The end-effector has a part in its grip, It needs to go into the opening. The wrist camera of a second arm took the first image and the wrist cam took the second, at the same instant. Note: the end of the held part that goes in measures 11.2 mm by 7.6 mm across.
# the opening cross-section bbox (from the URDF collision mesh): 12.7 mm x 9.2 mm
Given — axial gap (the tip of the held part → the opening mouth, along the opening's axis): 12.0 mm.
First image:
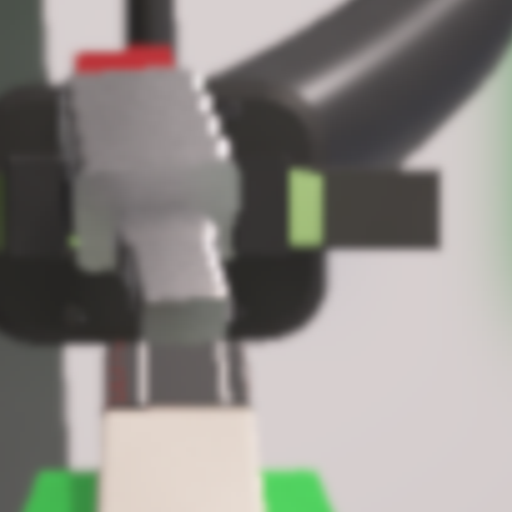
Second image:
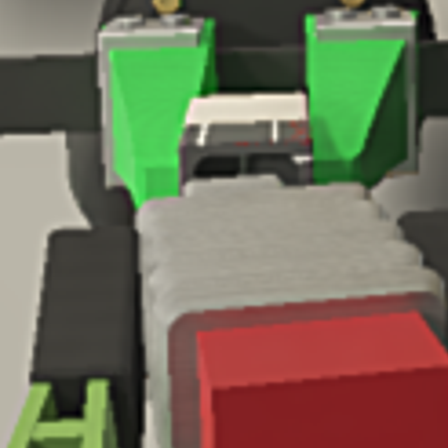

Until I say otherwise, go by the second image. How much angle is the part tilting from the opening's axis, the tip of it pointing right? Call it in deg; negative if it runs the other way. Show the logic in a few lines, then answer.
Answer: Tip at (232, 209)
50 mm back along its center line: (292, 352)
If it were straight, that would be at (216, 355)
The difference has a component of 75.9 px right
At about 12.18 px/mm, that's 75.9 / 12.18 = 6.2 mm
Its tail end leans asin(6.2 / 50) = 7° that way, so its tip points left
Answer: -7
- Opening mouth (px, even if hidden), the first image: (175, 385)
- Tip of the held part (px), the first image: (184, 321)
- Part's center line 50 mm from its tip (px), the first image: (137, 140)
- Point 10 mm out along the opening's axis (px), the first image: (173, 335)
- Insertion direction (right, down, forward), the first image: [0.04, 0.49, -0.87]
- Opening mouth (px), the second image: (246, 190)
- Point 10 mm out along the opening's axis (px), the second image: (245, 210)
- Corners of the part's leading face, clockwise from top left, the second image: (184, 181), (277, 174), (280, 236), (187, 244)
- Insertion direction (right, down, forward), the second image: [-0.05, -0.09, 0.99]
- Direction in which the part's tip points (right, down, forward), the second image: [-0.18, -0.09, 0.98]
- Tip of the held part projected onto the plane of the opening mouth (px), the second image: (235, 185)
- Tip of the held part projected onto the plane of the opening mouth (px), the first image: (187, 380)
